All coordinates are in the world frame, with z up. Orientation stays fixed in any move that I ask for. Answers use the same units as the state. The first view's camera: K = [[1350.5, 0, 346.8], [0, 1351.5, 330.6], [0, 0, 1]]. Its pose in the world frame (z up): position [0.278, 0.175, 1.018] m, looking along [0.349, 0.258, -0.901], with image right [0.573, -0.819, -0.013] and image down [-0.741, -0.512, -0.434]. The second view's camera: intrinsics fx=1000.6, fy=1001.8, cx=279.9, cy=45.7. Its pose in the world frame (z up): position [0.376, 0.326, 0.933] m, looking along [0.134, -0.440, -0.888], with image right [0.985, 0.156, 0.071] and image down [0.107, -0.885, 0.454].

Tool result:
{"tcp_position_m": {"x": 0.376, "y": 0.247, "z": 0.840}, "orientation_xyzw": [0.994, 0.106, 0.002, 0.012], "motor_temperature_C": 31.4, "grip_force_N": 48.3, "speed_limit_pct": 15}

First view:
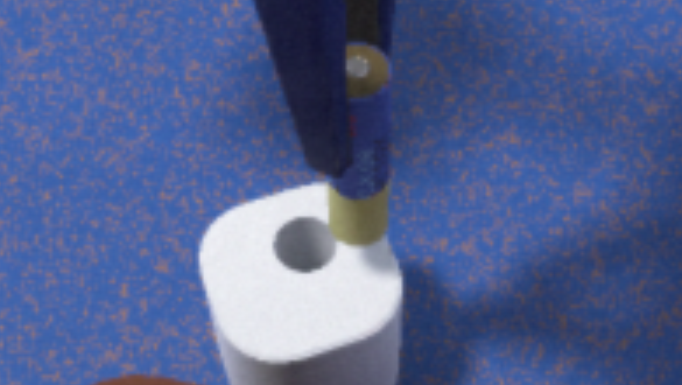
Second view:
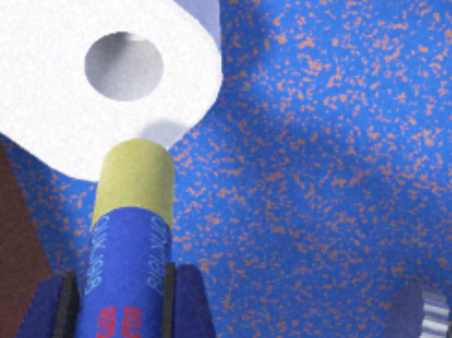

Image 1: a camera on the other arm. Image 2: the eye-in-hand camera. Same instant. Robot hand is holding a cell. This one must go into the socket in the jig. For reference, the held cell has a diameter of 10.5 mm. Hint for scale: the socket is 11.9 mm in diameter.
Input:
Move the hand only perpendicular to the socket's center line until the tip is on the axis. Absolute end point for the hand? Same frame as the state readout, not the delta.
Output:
{"x": 0.372, "y": 0.257, "z": 0.840}
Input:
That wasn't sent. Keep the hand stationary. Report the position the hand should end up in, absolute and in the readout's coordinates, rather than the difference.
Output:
{"x": 0.376, "y": 0.247, "z": 0.840}
